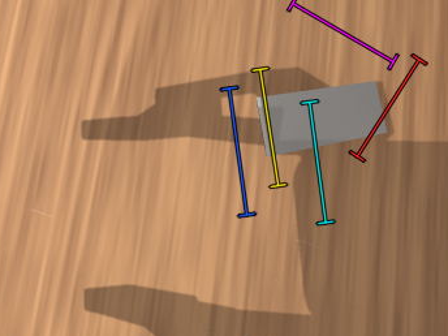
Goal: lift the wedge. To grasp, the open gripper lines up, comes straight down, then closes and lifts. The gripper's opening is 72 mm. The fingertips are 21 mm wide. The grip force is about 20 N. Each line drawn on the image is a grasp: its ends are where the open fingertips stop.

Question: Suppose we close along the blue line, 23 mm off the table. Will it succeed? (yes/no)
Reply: no
